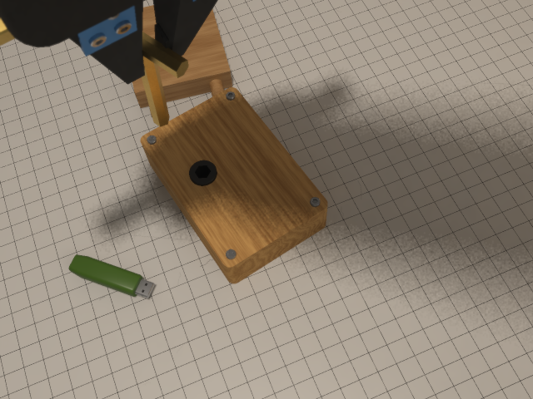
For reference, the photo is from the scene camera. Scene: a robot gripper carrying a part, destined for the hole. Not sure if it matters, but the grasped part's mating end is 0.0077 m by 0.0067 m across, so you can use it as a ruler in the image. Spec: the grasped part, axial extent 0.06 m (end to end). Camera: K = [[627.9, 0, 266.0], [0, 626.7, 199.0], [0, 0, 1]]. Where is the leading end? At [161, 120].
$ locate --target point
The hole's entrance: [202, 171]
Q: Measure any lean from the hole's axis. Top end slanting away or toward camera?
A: toward
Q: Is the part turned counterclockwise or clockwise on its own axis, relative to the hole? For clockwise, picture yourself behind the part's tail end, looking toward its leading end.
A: Counterclockwise
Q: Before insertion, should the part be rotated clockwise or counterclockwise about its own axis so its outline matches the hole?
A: Clockwise
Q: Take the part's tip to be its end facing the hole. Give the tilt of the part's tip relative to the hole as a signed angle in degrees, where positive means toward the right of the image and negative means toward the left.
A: -3°
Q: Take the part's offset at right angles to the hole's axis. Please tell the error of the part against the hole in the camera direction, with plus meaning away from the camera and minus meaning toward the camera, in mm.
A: +13.6 mm
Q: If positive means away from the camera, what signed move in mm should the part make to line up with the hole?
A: -13.6 mm
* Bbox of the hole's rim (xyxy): [195, 165, 210, 178]
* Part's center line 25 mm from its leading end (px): [154, 89]
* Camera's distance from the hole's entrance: 31.6 cm
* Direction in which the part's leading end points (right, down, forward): [-0.02, 0.41, 0.91]
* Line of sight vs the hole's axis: 31°
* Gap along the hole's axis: 32.2 mm
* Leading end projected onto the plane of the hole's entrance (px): [174, 156]
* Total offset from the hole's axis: 17.8 mm
